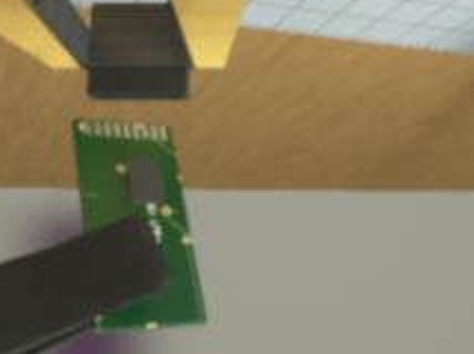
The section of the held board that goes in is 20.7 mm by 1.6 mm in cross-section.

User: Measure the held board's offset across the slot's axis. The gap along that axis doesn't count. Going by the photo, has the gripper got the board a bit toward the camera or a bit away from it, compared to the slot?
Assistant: A bit toward the camera, 19 mm.
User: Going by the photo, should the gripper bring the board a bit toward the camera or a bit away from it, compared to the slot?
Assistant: A bit away from the camera, 19 mm.
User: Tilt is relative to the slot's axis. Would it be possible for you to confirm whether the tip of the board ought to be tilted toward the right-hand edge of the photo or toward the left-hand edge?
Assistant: It ought to be tilted toward the right-hand edge.
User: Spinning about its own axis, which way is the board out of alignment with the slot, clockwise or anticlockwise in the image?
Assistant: It's out clockwise.
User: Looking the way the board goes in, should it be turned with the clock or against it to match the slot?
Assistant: Against it
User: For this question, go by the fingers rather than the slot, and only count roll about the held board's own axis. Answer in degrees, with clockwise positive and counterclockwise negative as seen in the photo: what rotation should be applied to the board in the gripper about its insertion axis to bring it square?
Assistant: -31.4°
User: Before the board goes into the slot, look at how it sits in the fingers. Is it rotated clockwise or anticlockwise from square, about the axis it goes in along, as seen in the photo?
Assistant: It's rotated clockwise from square.
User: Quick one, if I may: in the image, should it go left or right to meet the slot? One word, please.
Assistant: right
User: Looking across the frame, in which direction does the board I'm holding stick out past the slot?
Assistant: To the left.
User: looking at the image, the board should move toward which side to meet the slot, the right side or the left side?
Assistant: the right side
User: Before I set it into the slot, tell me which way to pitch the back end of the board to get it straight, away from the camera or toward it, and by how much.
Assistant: Away from the camera by 19.3°
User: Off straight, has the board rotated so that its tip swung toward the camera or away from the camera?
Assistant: Away from the camera
